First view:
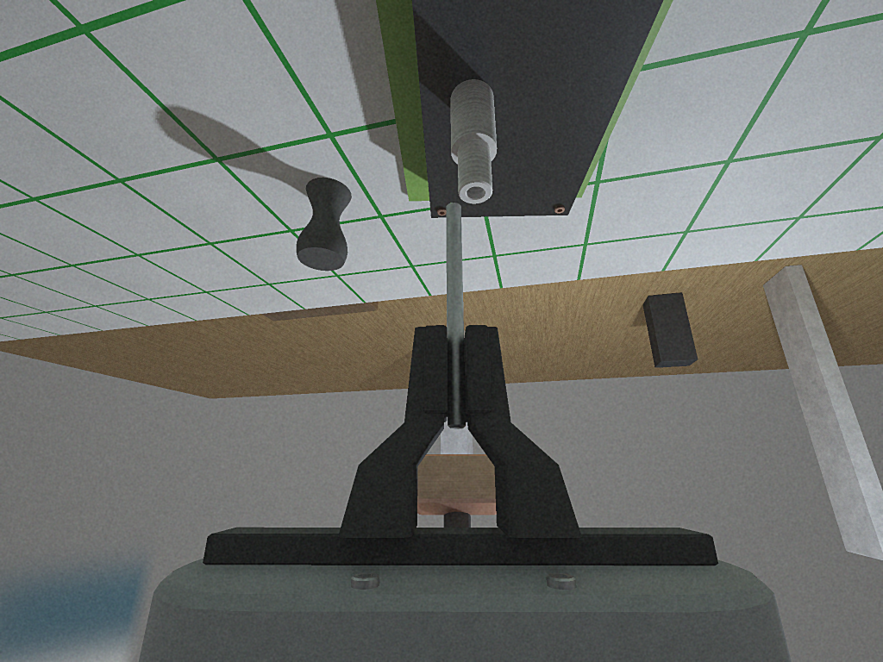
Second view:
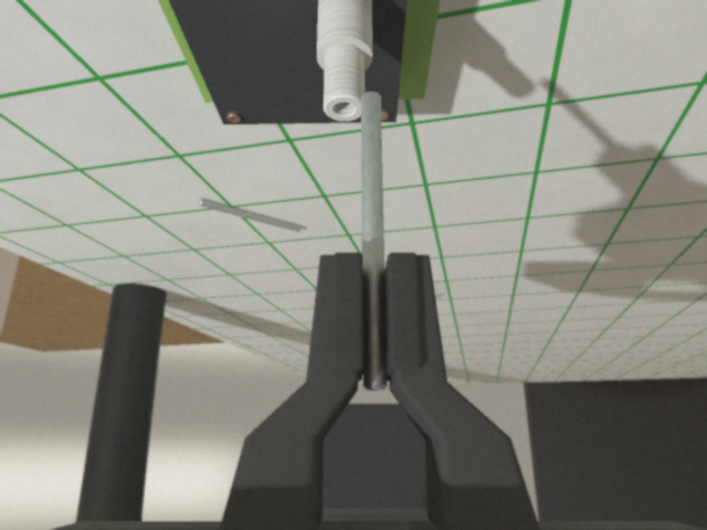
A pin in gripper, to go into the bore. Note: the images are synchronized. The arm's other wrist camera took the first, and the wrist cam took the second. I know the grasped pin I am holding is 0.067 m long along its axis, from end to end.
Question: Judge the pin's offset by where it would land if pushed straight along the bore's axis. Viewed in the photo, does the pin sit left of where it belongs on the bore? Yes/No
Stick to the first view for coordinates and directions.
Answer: Yes
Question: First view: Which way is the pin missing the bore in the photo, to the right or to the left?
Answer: It's missing it to the left.
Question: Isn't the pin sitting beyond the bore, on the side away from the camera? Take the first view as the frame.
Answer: Yes
